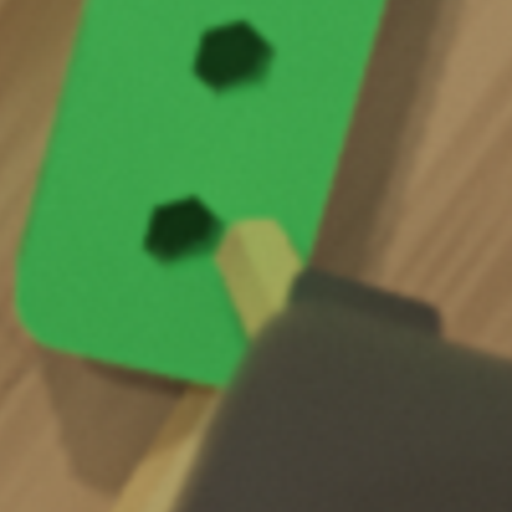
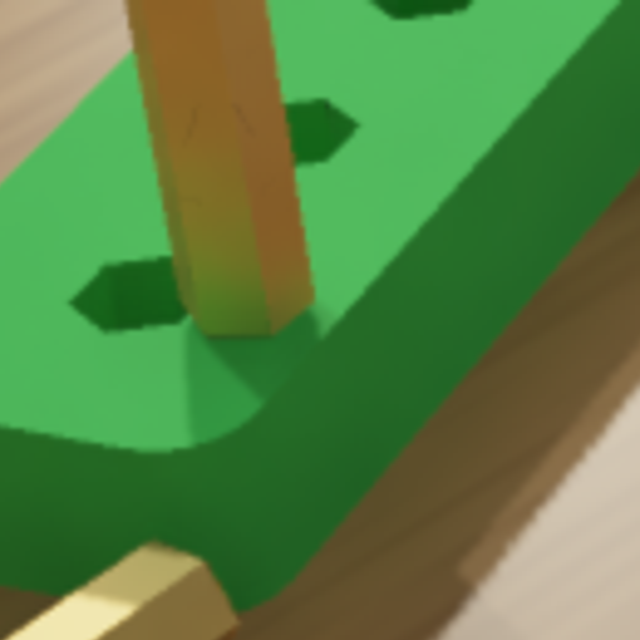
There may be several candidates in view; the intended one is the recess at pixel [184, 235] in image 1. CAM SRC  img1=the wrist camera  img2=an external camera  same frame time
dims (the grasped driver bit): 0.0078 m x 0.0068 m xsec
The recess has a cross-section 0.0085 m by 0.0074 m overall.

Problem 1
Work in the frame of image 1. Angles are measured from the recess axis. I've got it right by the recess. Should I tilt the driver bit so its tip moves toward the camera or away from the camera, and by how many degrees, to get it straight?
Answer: Tip away from the camera, 3°
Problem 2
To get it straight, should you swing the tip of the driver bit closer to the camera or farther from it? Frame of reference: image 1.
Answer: farther
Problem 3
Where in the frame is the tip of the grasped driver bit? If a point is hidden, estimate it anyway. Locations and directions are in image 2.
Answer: [249, 306]
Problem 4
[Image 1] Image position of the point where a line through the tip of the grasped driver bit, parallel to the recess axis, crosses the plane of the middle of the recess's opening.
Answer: [254, 251]
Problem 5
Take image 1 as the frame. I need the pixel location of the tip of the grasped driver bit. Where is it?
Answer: [254, 252]
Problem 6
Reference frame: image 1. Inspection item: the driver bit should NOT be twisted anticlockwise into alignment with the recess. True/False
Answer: False
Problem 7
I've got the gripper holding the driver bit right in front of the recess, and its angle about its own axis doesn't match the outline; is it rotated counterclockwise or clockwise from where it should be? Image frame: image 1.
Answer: It's rotated 11° clockwise from where it should be.
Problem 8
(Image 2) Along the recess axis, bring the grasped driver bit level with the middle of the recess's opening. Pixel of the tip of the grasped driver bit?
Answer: [250, 311]
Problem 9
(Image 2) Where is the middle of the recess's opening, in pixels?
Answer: [141, 293]
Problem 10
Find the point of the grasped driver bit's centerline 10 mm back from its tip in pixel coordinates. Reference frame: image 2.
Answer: [223, 159]
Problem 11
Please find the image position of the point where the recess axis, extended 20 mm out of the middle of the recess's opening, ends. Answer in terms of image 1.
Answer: [203, 298]
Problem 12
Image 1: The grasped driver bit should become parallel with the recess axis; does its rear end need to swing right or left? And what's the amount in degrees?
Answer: 2 deg left
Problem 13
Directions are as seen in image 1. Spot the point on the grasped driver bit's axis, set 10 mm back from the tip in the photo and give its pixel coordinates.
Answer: [271, 287]
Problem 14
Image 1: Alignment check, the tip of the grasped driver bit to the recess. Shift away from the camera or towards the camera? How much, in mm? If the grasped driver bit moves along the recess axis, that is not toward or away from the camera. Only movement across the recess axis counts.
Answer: 4 mm towards
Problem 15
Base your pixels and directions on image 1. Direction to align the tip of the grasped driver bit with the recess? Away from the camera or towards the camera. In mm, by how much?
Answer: 4 mm towards
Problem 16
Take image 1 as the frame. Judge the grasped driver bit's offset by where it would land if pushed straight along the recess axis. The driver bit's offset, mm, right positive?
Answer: 6 mm
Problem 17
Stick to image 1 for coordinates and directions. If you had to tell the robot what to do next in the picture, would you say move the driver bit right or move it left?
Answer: I'd say move it left.
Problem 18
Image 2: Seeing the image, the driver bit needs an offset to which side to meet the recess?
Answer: The left
